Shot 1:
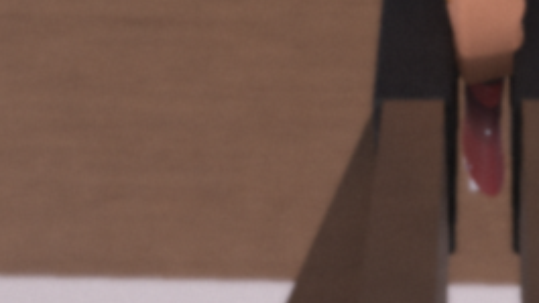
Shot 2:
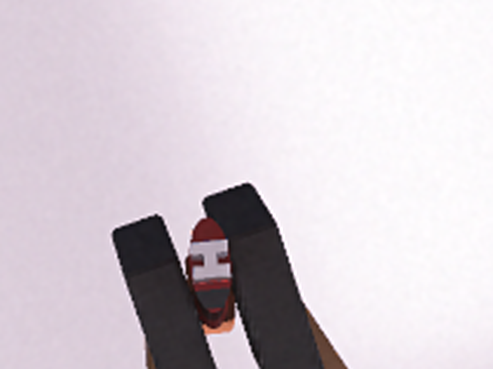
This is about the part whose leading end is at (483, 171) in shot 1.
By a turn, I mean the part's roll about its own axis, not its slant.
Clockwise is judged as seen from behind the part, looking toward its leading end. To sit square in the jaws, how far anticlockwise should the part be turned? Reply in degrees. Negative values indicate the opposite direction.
-13
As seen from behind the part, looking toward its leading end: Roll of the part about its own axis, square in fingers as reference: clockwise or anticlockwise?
Anticlockwise
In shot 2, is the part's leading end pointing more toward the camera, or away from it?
Toward
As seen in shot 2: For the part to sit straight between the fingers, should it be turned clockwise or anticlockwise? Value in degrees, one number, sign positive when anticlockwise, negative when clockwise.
13
